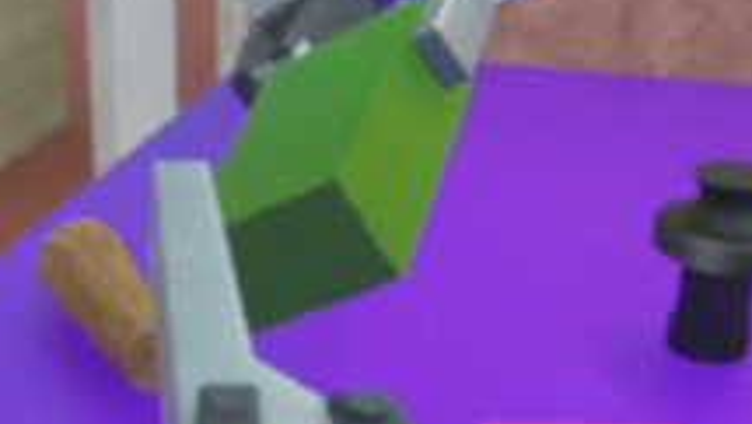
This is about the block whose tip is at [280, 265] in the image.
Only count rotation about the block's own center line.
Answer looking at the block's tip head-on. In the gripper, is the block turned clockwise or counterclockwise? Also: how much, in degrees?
clockwise, 3°
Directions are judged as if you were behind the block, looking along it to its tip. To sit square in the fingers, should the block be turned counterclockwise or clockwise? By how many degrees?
clockwise, 3°
